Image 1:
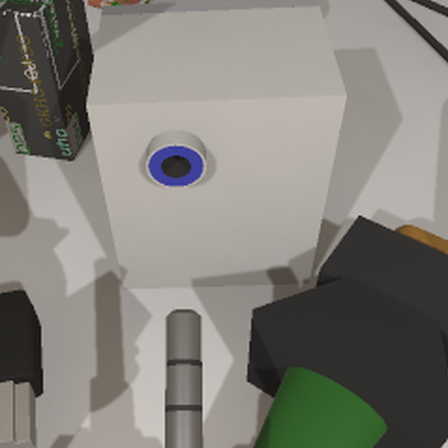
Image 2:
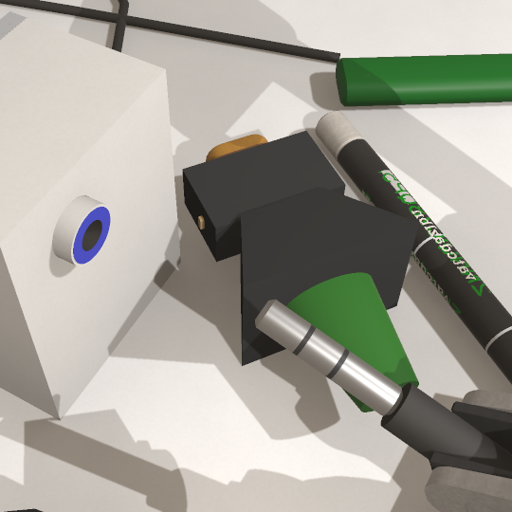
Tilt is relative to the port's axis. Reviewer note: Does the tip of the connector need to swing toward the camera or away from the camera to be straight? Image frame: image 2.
The tip needs to swing 15° away from the camera.

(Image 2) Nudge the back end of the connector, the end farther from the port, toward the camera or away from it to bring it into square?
Toward the camera

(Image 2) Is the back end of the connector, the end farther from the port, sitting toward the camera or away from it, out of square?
Away from it

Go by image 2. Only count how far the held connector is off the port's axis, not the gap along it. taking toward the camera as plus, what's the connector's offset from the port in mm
-1.9 mm

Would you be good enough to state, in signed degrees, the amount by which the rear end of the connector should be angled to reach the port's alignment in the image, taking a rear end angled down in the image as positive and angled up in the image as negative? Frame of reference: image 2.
-10°
